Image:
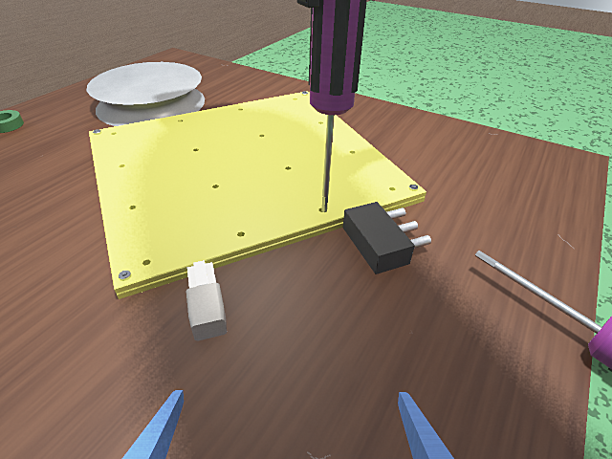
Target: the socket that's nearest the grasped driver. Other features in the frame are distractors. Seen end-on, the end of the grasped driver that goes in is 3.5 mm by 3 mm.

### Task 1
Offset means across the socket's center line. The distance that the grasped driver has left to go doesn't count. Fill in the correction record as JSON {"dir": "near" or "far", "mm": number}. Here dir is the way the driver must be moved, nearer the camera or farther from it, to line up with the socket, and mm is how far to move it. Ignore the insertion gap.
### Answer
{"dir": "far", "mm": 3.2}
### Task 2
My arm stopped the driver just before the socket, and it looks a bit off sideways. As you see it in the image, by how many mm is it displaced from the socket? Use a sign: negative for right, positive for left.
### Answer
-1.3 mm
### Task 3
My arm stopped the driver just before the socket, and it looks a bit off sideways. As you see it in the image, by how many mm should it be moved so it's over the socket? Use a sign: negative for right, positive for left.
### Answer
+1.3 mm
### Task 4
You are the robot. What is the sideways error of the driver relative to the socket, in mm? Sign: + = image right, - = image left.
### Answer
+1.3 mm
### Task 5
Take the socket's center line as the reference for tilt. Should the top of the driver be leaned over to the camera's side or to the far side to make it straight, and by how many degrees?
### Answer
To the camera's side, 6 degrees.
